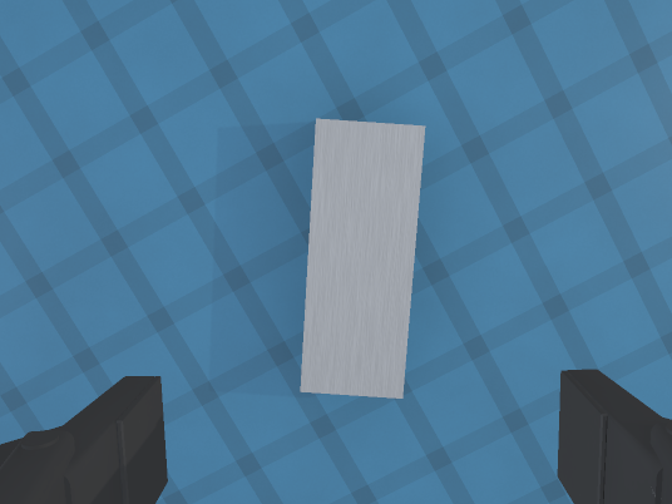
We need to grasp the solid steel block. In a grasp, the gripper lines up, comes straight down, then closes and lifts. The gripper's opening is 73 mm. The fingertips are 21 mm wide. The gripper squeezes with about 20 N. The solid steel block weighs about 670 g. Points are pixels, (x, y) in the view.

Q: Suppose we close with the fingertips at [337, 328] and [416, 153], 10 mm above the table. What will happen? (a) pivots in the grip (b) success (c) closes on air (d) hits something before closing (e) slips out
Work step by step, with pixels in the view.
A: Way in: a finger hits the solid steel block at [361, 350].
Answer: d
